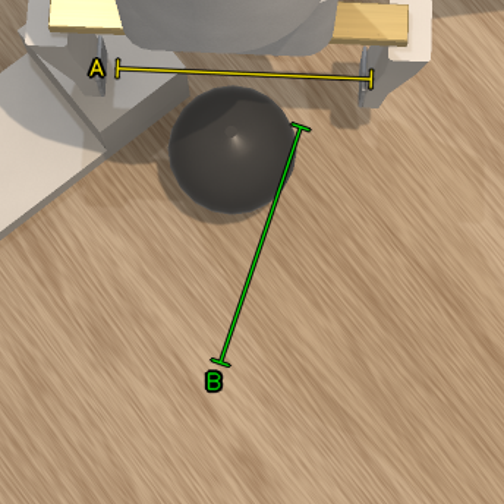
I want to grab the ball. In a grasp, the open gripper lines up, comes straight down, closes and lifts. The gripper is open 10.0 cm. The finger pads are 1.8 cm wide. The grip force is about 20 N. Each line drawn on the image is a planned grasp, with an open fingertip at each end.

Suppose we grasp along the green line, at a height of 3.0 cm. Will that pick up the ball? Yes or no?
No
